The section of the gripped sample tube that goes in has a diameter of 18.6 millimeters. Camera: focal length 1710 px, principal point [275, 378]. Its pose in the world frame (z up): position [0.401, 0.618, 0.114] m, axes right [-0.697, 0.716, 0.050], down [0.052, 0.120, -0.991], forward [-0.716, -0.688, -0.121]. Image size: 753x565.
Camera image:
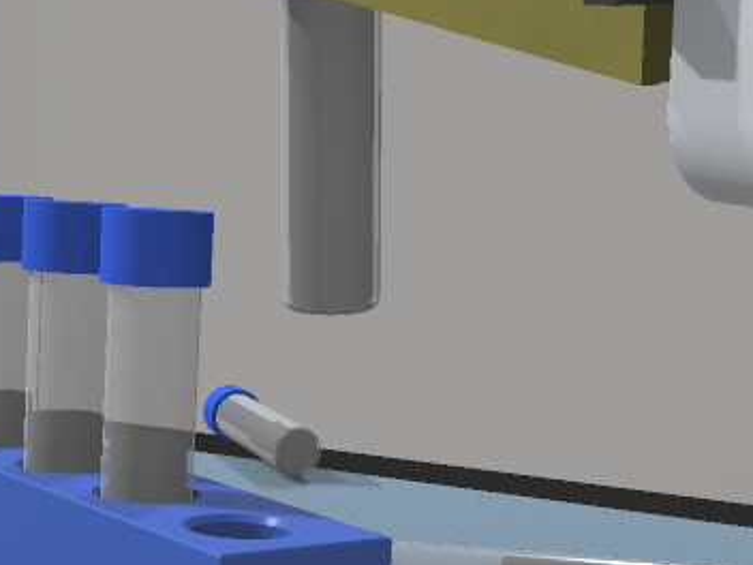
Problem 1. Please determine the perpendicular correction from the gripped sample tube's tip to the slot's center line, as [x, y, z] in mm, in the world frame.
[17.8, -3.6, 0.0]
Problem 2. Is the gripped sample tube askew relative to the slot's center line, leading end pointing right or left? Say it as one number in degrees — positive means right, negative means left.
3
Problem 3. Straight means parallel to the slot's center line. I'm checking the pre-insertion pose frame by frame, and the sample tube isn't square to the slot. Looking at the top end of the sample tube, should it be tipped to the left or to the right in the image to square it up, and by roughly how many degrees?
To the right, about 3°
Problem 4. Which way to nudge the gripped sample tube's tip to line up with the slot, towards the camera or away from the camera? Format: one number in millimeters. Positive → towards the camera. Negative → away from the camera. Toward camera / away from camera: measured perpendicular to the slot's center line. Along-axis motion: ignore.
10.4
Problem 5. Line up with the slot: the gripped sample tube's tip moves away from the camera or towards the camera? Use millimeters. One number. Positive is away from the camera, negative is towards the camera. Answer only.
-10.4
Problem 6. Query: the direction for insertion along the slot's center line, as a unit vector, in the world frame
[0.00, 0.00, -1.00]
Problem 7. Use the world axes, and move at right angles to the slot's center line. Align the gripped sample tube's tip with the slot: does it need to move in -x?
No
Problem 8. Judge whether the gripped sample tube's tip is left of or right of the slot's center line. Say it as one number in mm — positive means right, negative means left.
14.8
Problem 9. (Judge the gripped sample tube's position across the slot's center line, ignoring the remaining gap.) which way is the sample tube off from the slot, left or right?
right
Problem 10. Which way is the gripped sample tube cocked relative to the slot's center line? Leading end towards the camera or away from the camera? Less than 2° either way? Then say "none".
Away
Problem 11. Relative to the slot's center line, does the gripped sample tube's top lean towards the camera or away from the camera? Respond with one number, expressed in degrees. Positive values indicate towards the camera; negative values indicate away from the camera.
8
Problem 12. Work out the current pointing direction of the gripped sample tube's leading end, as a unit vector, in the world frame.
[-0.13, -0.05, -0.99]
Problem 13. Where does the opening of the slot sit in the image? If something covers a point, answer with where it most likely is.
[240, 526]
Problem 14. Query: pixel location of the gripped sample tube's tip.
[331, 305]
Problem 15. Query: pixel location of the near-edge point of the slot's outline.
[239, 537]
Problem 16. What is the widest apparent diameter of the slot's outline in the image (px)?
105 px
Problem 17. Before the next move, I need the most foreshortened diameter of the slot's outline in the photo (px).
22 px
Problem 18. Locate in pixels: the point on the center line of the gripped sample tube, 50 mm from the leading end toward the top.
[331, 37]
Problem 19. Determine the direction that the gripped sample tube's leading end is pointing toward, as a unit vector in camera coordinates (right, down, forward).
[0.01, 0.97, 0.25]
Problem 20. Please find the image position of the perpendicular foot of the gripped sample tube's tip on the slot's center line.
[251, 306]
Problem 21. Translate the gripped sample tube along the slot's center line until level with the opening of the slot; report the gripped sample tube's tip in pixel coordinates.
[319, 519]
